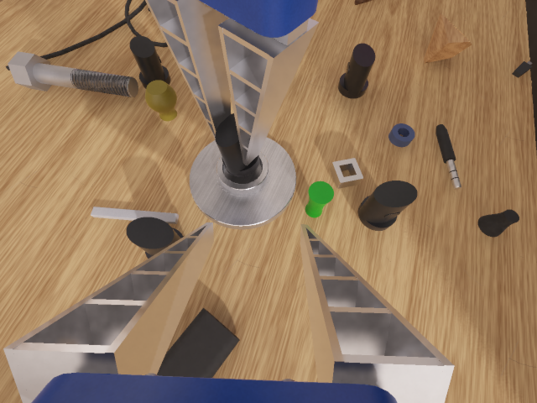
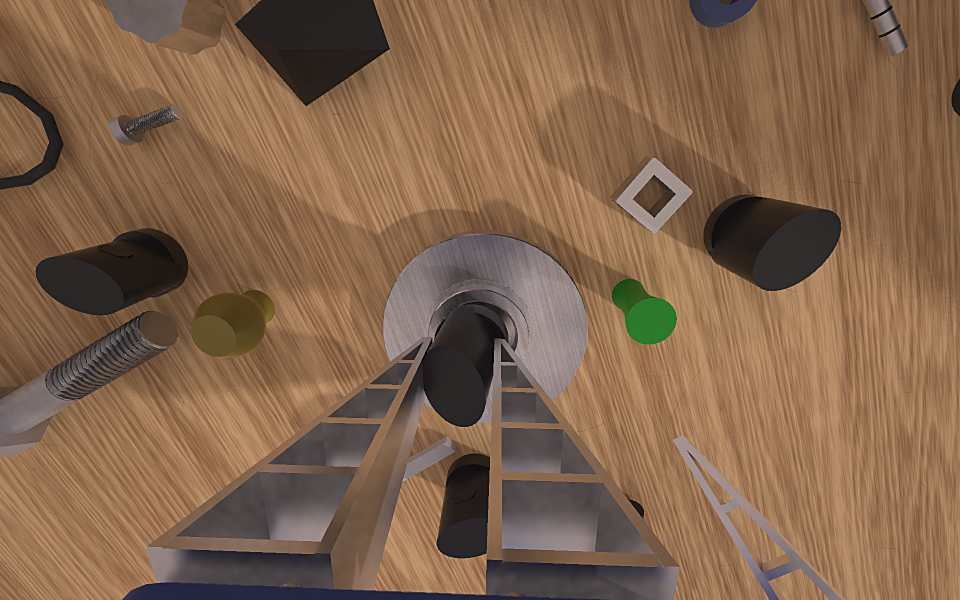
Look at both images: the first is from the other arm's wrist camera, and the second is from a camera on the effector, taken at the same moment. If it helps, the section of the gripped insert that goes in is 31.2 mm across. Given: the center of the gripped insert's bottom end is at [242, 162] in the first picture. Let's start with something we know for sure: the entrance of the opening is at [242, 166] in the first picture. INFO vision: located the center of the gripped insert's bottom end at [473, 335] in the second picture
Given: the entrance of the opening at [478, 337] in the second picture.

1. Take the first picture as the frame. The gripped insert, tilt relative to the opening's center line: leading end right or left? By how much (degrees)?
7° right

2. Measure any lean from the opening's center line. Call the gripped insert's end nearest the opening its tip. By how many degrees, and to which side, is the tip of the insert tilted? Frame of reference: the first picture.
7° to the right

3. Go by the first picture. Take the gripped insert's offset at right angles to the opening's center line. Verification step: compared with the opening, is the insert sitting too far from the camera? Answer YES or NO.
YES

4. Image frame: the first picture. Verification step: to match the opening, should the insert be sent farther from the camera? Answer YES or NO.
NO

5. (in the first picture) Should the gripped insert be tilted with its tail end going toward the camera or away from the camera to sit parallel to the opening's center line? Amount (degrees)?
3° toward

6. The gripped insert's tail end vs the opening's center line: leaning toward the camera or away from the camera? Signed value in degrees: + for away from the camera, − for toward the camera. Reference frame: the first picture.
3
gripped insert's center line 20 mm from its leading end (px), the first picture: [237, 148]
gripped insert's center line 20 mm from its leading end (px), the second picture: [465, 357]
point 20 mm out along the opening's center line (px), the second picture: [476, 357]
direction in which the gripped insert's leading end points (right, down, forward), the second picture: [0.15, -0.37, 0.92]
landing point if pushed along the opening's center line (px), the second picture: [474, 333]
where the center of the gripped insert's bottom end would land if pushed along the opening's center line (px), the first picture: [242, 163]

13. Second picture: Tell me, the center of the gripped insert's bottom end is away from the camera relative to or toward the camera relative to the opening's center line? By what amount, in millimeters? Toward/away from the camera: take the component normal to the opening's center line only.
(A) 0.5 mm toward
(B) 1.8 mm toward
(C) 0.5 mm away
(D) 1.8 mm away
B

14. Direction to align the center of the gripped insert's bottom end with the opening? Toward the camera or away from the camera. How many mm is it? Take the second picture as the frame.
1.8 mm away
